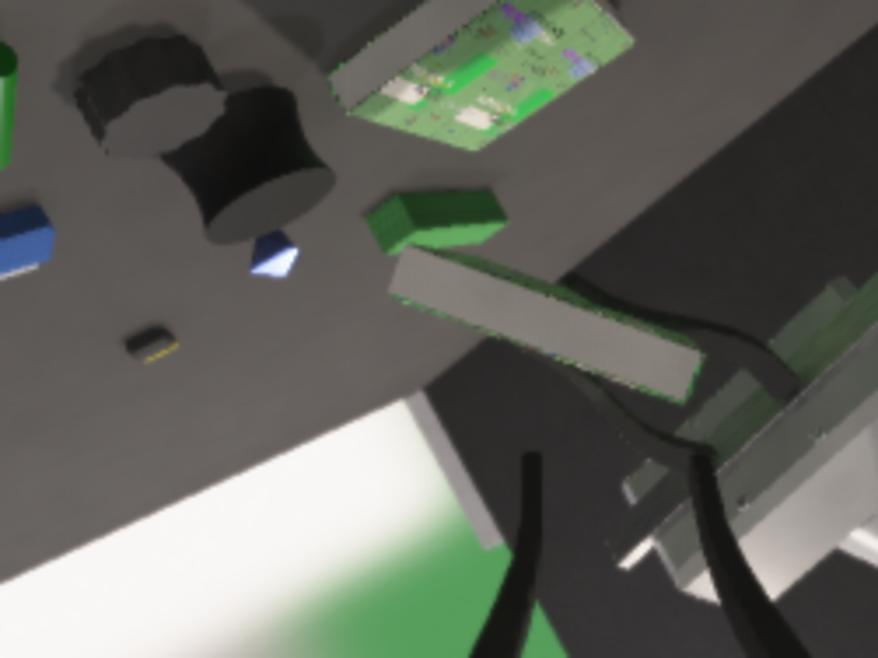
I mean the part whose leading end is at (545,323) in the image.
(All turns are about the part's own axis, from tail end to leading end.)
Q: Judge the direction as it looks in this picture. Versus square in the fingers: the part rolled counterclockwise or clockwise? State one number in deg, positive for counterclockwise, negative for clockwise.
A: 23
